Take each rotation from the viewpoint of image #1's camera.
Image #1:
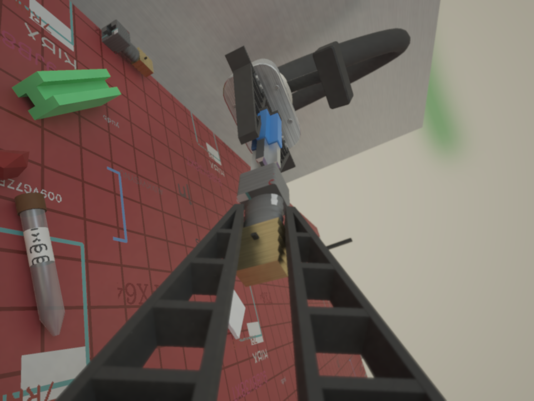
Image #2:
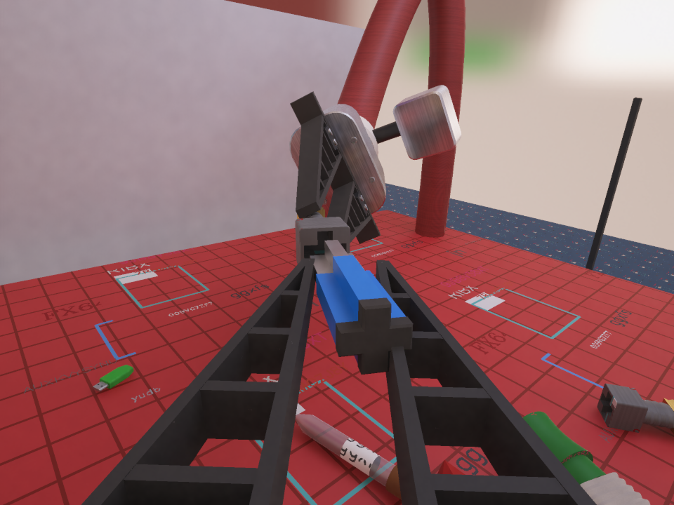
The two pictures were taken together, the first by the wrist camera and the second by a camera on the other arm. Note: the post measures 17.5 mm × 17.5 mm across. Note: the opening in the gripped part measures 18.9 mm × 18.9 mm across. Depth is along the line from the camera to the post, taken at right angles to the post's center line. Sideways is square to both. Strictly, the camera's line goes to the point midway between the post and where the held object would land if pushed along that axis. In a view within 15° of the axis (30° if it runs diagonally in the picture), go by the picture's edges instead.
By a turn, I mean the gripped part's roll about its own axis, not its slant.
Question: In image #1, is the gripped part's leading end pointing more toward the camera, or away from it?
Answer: Away

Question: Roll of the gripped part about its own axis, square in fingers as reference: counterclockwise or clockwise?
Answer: Counterclockwise

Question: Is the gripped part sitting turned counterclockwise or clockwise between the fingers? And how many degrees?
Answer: 26° counterclockwise
